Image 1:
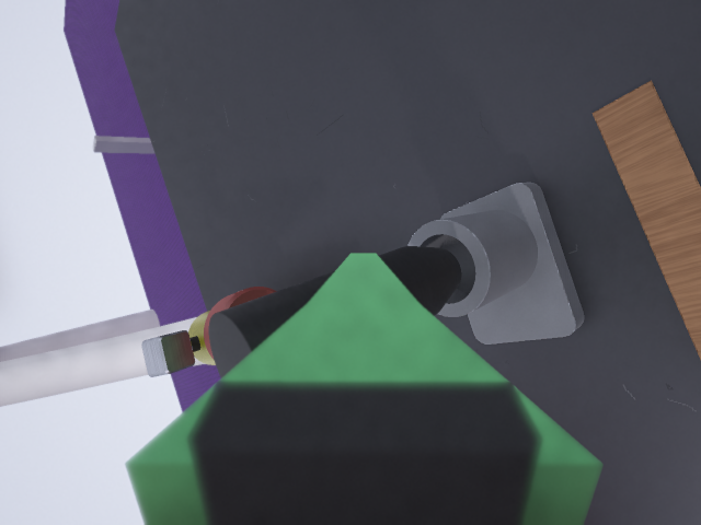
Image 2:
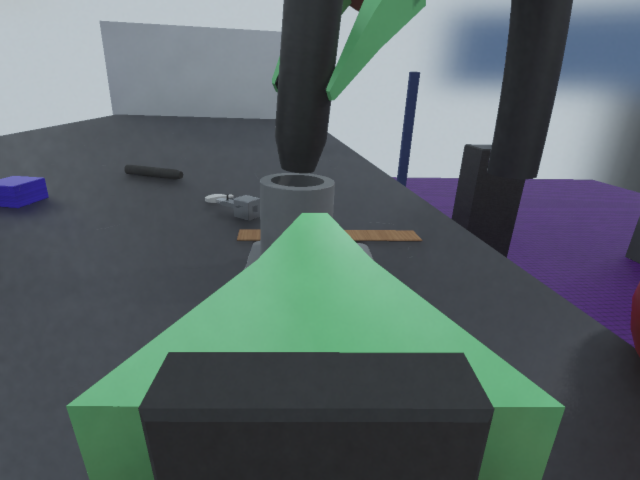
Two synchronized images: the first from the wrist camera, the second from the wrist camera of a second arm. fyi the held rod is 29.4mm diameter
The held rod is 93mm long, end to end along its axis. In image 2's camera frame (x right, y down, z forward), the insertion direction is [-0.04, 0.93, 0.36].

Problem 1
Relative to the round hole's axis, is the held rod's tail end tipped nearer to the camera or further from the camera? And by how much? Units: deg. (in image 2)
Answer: 2.7° nearer
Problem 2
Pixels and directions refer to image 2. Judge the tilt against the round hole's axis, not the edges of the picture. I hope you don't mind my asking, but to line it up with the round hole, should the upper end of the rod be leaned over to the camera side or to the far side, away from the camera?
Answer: Far side
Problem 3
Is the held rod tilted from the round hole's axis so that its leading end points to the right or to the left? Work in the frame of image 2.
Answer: left
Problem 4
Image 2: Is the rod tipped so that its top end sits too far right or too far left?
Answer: right
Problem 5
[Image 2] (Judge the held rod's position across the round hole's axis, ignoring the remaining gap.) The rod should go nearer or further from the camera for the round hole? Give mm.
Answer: Nearer, 3.1 mm.
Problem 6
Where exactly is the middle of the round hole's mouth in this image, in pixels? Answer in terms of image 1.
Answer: [443, 269]
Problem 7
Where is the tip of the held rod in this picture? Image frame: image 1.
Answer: [441, 270]
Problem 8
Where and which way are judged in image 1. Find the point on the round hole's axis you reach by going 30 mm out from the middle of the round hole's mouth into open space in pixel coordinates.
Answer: [399, 284]
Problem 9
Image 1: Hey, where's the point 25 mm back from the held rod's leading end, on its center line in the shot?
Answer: [402, 288]
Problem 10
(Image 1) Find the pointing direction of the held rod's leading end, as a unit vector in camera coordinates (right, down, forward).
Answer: [0.71, -0.26, 0.65]
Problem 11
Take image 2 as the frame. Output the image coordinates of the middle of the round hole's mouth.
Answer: [297, 180]
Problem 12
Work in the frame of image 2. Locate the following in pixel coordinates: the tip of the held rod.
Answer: [297, 168]
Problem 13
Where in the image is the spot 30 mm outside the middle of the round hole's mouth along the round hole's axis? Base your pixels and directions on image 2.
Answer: [298, 126]
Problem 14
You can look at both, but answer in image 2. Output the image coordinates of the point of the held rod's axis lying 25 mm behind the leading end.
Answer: [301, 124]
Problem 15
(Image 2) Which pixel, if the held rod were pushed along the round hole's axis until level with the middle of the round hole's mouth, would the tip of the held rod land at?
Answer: [297, 179]
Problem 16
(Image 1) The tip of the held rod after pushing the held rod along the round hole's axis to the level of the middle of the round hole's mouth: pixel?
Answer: [449, 267]
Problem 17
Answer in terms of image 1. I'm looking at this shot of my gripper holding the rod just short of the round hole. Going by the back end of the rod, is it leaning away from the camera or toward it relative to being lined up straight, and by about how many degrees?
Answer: Away from the camera, 2.8°
